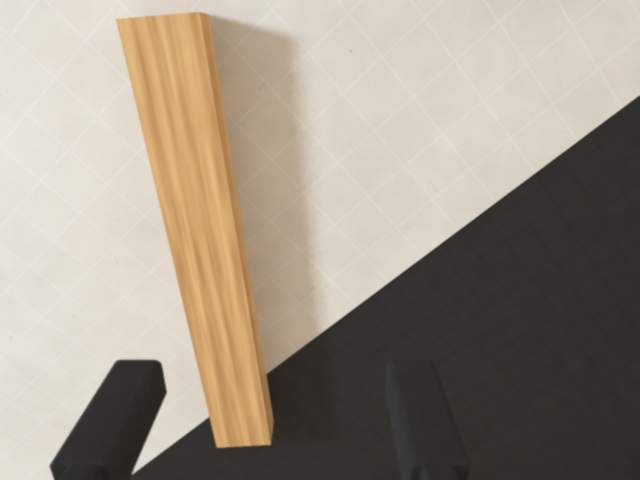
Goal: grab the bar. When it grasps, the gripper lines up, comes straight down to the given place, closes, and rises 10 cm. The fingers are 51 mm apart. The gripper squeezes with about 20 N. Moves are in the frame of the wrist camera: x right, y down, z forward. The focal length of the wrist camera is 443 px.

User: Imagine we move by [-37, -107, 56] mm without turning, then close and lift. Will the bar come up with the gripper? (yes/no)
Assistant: yes

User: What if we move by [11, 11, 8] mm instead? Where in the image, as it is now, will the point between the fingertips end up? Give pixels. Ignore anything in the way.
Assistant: [323, 412]

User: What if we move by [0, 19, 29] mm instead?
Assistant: [285, 409]

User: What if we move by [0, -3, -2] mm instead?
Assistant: [274, 364]

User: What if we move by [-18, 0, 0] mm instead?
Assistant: [196, 378]

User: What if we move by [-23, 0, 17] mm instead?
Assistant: [197, 357]

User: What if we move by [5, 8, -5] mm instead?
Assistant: [294, 418]
